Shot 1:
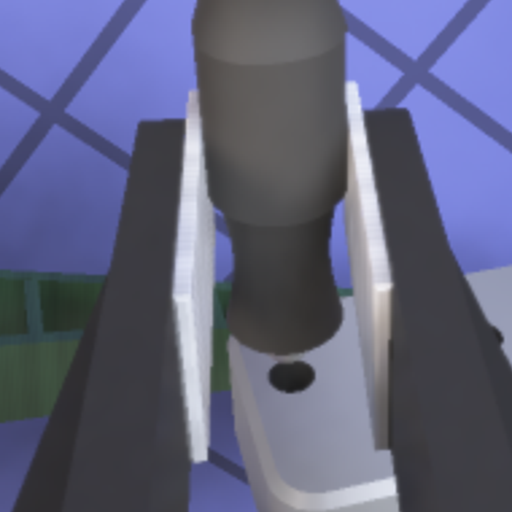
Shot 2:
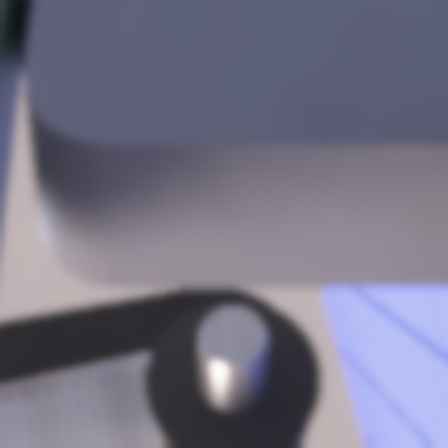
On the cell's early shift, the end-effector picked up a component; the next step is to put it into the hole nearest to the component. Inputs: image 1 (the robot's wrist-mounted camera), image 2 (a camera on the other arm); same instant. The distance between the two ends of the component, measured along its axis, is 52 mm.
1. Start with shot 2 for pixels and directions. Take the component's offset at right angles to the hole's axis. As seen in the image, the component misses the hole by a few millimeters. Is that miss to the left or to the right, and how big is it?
To the left, 6.8 mm
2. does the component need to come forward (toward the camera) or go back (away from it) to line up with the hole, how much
back, 1.8 mm
